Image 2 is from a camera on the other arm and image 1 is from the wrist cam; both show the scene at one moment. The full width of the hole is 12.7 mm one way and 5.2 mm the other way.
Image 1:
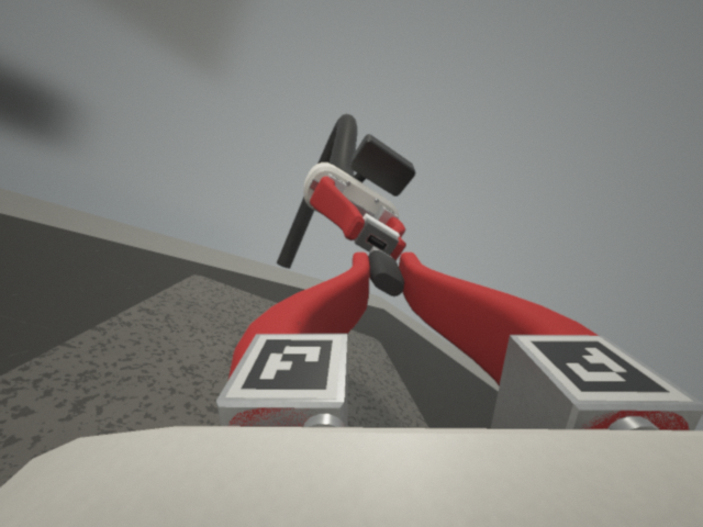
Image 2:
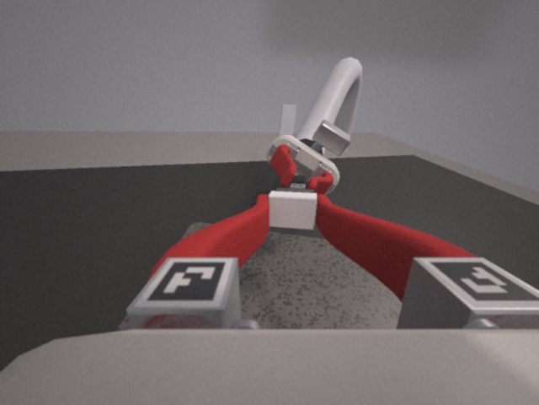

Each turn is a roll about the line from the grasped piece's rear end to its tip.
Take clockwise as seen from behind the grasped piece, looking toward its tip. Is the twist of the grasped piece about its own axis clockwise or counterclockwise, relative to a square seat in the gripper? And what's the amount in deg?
Clockwise, 31°
